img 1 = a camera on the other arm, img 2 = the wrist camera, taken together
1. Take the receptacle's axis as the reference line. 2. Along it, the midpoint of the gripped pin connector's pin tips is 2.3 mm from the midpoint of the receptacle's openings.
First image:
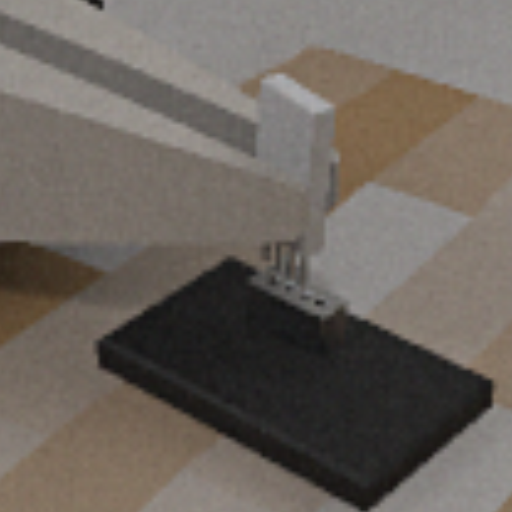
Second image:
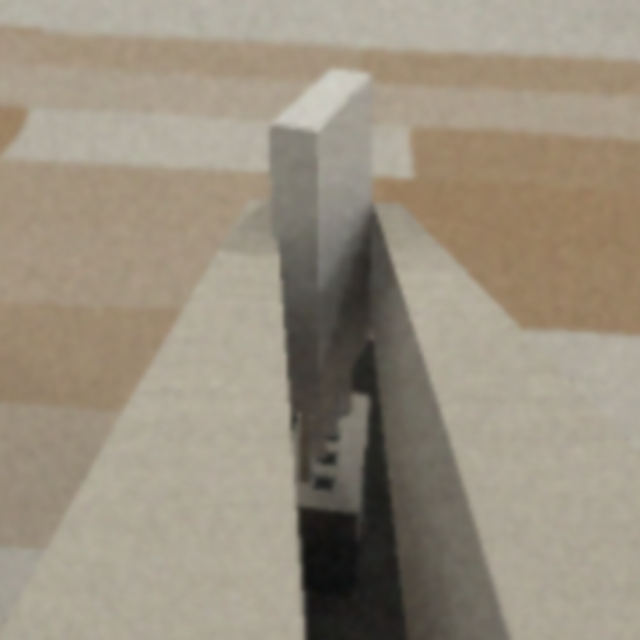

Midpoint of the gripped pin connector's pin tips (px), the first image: (284, 273)
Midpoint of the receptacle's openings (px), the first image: (296, 290)
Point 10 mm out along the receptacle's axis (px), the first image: (299, 243)
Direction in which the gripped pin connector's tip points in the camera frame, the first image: [-0.04, 0.83, 0.55]
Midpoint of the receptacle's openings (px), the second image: (328, 445)
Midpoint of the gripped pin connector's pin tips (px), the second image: (326, 444)
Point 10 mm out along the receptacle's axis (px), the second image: (332, 352)
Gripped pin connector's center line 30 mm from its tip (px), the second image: (324, 149)
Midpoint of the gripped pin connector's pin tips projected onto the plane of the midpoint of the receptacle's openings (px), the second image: (325, 465)
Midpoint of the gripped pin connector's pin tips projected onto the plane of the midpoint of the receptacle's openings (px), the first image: (283, 284)
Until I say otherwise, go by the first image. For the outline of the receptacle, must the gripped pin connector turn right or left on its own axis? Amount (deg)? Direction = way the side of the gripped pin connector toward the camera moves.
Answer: Right, 16°
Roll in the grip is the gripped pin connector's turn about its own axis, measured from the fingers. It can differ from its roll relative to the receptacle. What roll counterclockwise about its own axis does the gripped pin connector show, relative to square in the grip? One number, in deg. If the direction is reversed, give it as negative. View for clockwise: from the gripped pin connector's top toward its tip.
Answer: -25
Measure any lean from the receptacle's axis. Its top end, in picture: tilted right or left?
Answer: right
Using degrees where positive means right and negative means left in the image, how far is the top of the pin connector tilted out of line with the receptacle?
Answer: 2°
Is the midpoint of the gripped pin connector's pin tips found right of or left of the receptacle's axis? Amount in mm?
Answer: Left, 2 mm
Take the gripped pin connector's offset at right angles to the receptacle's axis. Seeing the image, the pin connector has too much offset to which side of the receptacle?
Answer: The left
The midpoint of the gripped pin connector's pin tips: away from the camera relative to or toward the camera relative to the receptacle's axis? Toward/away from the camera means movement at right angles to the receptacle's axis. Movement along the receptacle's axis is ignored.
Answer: Away
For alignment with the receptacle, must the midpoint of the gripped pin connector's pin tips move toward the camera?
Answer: Yes
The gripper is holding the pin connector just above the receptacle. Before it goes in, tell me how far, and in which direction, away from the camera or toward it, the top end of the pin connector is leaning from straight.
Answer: 2 degrees, away from the camera
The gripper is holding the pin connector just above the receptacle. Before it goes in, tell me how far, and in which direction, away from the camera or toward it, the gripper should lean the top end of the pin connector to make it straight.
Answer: 2 degrees, toward the camera
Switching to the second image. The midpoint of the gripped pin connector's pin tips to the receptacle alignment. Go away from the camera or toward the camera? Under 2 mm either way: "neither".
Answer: Away
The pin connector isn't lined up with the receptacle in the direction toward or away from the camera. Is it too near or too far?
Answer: Too near
